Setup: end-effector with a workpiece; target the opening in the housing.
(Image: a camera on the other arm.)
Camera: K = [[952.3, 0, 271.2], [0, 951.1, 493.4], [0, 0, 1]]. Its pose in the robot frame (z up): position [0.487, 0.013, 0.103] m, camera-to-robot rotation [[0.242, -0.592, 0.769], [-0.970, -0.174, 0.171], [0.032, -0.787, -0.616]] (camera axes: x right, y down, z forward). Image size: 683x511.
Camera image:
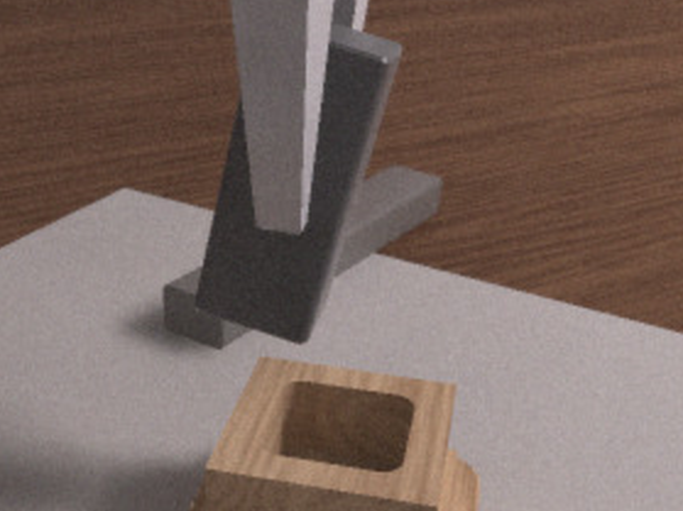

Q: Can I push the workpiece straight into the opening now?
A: No. Tilt the workpiece's top 12° left and 4° to the near side, pivoting on its tip. Shift the workpiece 13.2 mm right and 12.0 mm to the near side. Then push it straight in.
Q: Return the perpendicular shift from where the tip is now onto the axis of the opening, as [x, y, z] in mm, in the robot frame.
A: [-9.3, -15.2, 0.0]
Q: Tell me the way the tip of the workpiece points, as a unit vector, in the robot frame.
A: [-0.11, 0.19, -0.97]
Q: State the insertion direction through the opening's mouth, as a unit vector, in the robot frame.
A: [0.00, 0.00, -1.00]
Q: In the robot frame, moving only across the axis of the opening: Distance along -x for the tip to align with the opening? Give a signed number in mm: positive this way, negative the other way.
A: 9.3
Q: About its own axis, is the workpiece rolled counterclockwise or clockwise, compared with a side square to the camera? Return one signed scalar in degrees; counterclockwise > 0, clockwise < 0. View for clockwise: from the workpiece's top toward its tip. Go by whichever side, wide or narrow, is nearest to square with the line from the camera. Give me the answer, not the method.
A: -7
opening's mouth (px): [339, 423]
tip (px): [261, 308]
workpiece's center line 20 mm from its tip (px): [294, 182]
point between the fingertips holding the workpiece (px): [299, 200]
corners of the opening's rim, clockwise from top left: [286, 378], [417, 397], [400, 475], [254, 451]
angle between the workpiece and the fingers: 12°
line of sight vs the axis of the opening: 56°
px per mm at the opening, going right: 6.5
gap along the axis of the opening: 12.7 mm
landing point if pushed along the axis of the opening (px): [259, 378]
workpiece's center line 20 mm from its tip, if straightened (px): [264, 181]
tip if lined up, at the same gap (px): [346, 351]
